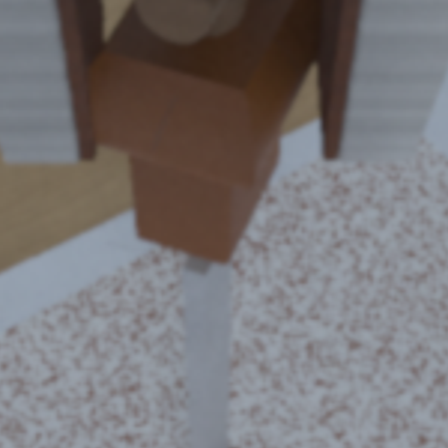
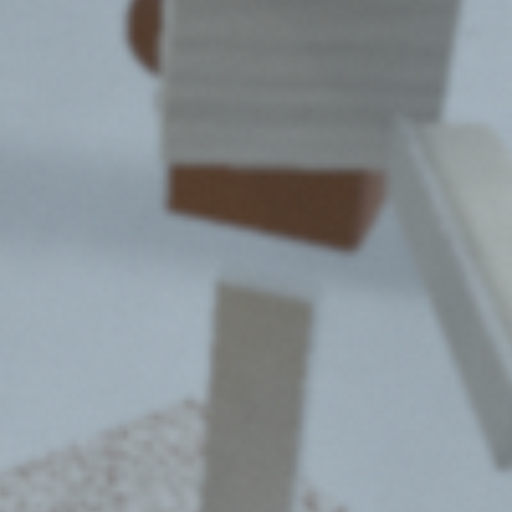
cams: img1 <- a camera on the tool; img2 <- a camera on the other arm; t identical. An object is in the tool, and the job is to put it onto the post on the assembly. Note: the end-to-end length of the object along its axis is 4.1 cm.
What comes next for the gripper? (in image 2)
It's lined up and straight, so slide it straight on.

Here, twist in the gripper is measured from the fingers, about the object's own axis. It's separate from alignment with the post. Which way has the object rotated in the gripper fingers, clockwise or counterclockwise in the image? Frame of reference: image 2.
Clockwise

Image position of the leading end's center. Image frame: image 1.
(209, 198)

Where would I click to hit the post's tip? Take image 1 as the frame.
(207, 244)

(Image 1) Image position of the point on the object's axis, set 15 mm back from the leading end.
(209, 100)

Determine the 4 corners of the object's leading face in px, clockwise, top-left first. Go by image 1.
(191, 133), (281, 160), (227, 268), (133, 239)

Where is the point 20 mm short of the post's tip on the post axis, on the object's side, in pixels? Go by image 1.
(206, 122)

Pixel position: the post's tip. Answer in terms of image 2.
(269, 283)

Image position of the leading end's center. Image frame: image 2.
(276, 206)

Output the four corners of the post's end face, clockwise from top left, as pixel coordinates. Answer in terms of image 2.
(226, 264), (322, 286), (313, 302), (215, 280)

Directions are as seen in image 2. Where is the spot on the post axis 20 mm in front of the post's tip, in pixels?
(285, 94)

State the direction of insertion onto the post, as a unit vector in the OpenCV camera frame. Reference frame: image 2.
[-0.01, 0.88, 0.47]

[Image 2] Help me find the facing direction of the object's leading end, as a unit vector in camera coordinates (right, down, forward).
[-0.02, 0.89, 0.46]

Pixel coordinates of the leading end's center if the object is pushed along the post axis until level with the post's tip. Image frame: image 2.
(269, 282)

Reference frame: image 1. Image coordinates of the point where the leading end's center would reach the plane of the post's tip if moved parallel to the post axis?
(209, 245)
